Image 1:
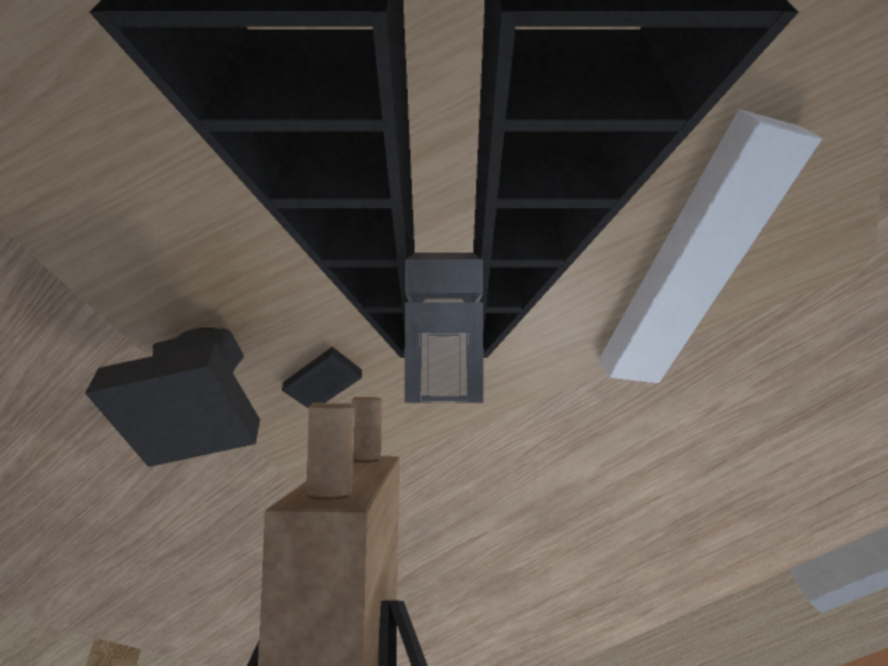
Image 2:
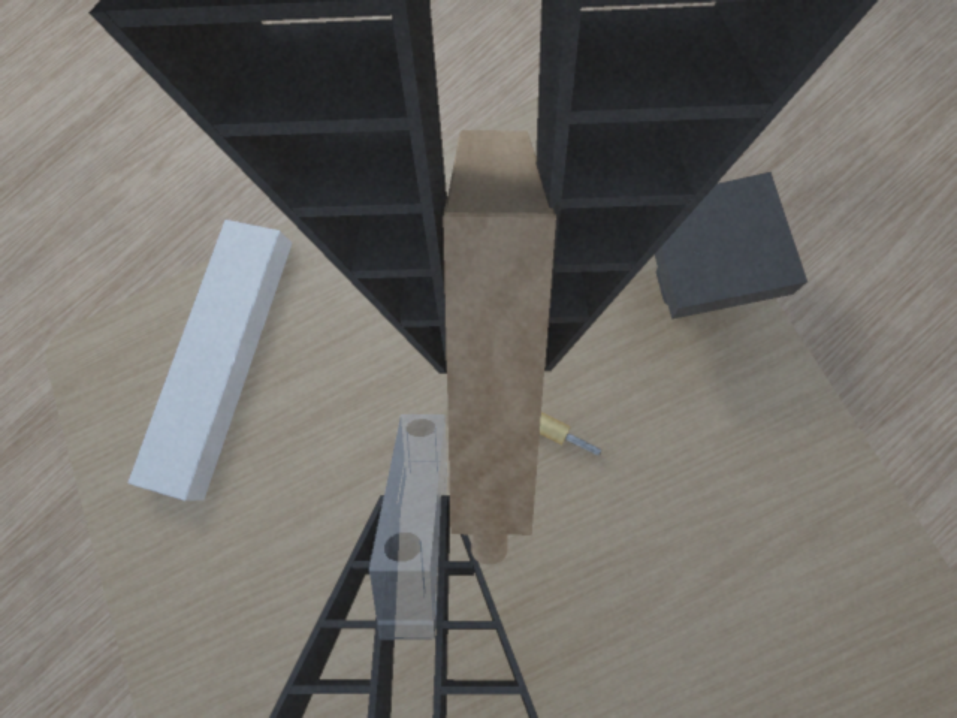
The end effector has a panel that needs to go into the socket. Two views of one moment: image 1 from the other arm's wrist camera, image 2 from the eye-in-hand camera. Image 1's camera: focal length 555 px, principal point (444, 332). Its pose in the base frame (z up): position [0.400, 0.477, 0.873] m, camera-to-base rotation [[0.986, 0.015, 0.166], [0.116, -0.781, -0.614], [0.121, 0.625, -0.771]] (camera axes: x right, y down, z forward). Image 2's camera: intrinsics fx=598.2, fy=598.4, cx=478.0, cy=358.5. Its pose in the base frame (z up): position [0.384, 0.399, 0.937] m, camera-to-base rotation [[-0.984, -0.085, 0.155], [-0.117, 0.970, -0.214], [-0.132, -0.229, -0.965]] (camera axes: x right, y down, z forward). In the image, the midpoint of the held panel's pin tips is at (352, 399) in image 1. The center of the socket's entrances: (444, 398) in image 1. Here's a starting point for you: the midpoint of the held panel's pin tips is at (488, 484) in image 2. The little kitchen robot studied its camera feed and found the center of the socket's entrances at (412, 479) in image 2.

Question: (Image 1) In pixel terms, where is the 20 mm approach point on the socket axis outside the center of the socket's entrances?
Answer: (444, 500)

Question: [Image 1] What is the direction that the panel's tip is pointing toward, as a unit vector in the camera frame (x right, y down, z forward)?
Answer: [0.01, -1.00, 0.09]

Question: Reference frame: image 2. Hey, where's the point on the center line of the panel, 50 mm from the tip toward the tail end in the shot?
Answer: (493, 289)

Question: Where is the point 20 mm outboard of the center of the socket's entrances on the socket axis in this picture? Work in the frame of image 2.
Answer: (407, 411)

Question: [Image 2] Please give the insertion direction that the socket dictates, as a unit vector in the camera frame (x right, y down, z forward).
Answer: [0.01, 0.86, 0.51]

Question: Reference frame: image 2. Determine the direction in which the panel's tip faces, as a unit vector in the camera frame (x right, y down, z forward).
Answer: [-0.01, 0.86, 0.51]

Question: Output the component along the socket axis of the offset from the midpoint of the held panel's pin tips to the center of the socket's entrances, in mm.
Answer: 0.2 mm

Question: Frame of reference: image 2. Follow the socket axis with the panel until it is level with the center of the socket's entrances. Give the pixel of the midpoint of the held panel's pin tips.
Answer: (488, 484)

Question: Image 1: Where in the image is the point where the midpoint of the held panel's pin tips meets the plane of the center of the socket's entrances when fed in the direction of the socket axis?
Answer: (352, 398)

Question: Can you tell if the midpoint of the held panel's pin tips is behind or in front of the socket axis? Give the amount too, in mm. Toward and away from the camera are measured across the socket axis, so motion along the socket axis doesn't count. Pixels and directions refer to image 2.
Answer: In front, 3.0 mm

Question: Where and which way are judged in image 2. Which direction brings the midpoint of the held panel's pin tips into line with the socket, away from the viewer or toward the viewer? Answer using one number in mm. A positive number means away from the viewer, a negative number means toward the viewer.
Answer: +3.0

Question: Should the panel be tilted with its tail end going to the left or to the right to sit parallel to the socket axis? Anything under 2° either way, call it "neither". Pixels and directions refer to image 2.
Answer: neither
